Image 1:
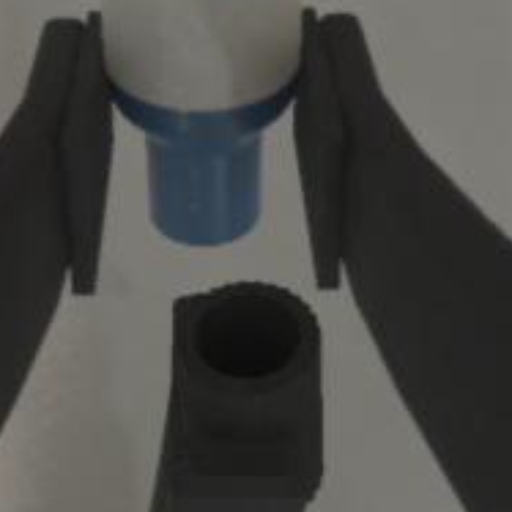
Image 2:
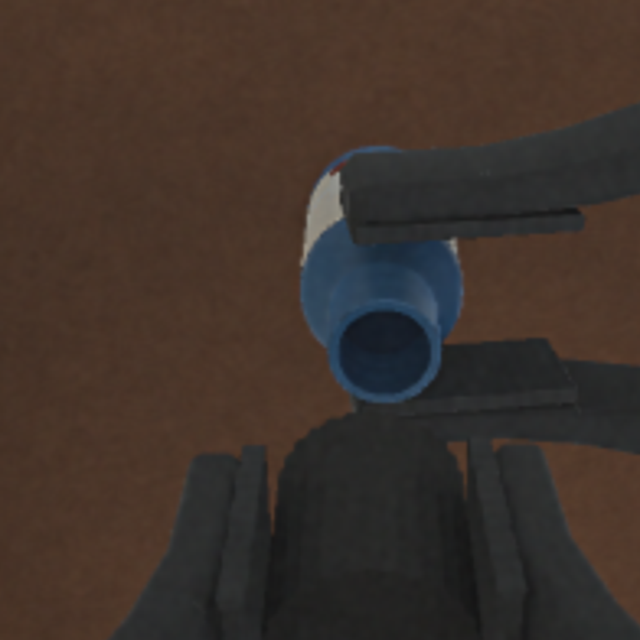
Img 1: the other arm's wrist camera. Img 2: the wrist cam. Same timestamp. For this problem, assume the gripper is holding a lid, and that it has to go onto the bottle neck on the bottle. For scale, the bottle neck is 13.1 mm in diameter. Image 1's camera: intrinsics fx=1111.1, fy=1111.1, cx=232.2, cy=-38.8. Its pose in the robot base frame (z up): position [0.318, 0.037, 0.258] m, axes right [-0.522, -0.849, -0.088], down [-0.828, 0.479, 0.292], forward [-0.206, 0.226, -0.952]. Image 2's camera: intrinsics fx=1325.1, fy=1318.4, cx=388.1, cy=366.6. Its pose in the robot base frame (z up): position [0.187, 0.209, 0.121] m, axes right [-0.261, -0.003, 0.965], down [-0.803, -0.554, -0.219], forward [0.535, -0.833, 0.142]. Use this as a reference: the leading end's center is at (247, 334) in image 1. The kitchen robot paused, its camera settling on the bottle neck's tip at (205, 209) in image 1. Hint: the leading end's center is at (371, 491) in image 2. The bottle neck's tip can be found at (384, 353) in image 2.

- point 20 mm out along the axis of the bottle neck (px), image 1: (206, 332)
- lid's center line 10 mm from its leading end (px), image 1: (251, 388)
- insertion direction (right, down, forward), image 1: [0.00, -0.88, -0.48]
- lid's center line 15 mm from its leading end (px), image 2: (371, 581)
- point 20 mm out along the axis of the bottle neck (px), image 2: (388, 432)
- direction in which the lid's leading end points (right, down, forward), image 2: [-0.01, -0.46, 0.89]
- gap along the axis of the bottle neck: 22.7 mm
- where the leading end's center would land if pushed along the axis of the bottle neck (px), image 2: (369, 394)
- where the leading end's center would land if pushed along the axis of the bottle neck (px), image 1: (248, 197)

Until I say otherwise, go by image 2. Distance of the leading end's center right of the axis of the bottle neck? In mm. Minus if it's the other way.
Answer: -1.9

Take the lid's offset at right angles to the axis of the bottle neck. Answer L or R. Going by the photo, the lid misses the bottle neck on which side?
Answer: L

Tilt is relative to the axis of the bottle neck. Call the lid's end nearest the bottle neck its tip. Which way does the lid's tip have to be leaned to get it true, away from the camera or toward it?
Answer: Away

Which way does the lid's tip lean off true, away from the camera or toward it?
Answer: Toward

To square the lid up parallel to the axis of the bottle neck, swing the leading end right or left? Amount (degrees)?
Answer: 0.5° left

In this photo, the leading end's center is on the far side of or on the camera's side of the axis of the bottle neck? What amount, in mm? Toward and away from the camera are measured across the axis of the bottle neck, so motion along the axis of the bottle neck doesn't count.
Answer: 5.2 mm to the far side

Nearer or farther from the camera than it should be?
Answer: farther
